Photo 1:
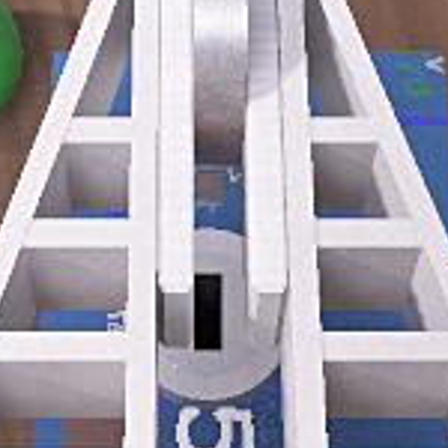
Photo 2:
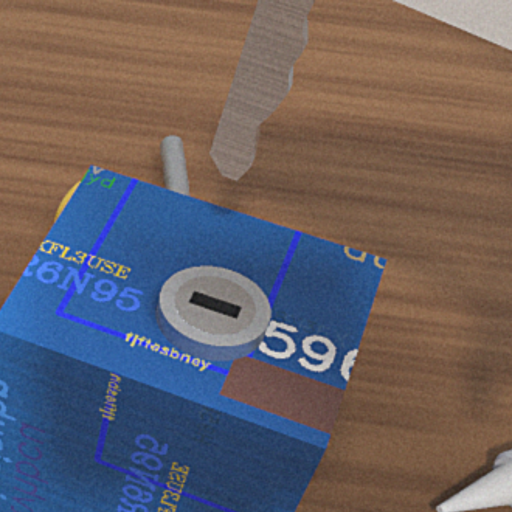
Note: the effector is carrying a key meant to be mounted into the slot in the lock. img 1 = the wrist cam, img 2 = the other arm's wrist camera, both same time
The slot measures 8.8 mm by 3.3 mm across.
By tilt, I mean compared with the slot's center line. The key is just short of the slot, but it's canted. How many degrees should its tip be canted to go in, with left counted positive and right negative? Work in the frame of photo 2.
-3°
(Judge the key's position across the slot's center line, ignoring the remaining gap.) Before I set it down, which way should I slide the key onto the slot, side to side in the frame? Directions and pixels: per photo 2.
Right
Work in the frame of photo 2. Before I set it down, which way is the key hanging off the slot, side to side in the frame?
Left
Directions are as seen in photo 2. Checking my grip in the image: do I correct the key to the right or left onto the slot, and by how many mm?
Right, 3.5 mm
